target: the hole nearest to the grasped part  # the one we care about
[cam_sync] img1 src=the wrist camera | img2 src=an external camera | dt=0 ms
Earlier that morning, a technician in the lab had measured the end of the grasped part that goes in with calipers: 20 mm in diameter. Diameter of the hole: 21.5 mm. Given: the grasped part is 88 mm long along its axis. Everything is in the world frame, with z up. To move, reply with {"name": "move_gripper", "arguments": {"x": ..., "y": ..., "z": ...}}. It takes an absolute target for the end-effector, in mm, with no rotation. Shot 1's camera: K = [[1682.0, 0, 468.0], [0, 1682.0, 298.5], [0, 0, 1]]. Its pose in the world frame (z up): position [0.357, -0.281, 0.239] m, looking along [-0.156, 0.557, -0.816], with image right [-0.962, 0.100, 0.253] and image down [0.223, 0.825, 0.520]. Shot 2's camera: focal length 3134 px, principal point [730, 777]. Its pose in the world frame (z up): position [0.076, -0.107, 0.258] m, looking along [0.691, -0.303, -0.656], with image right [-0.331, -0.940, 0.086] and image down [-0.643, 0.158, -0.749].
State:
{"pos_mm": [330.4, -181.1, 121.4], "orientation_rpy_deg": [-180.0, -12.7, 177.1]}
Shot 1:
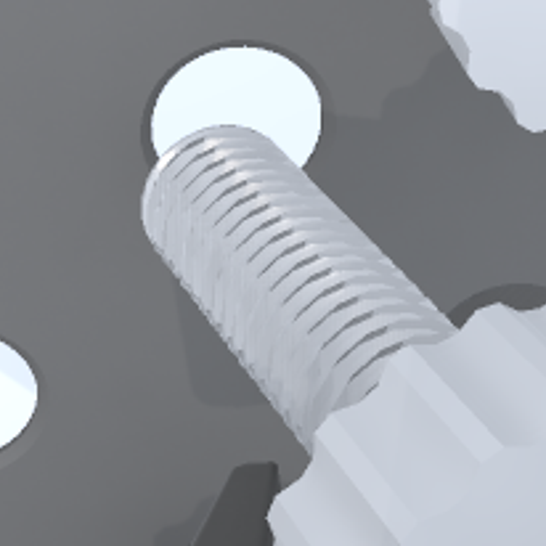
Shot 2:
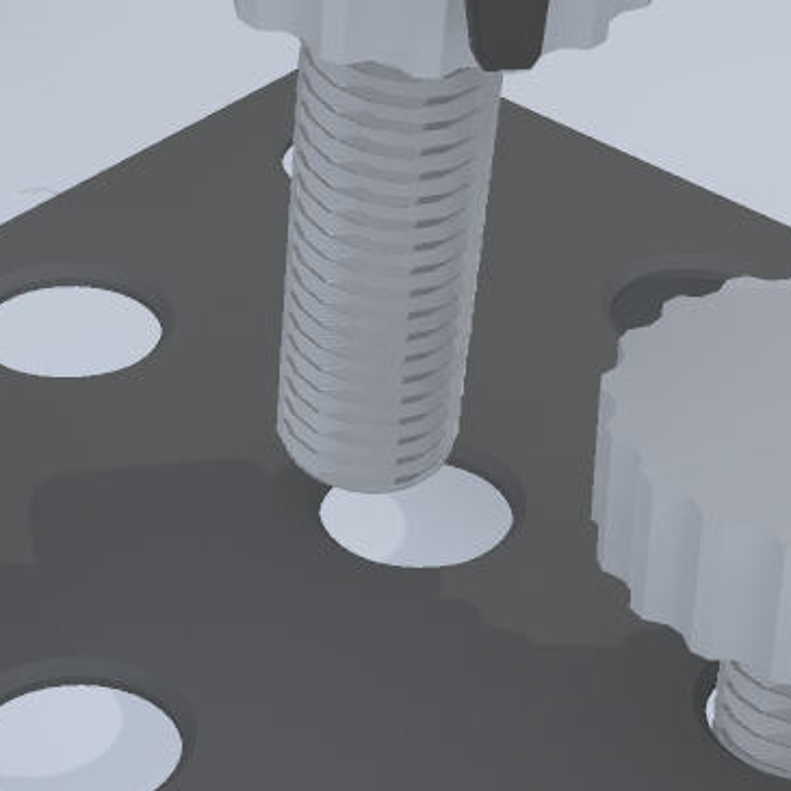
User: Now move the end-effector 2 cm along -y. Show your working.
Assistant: Now at [330.4, -181.1, 121.4]
Move by [0.0, -20.0, 0.0]
x: 330.4 + 0.0 = 330.4
y: -181.1 - 20.0 = -201.1
z: 121.4 + 0.0 = 121.4
Answer: {"name": "move_gripper", "arguments": {"x": 330.4, "y": -201.1, "z": 121.4}}
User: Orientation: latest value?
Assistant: [-180.0, -12.7, 177.1]
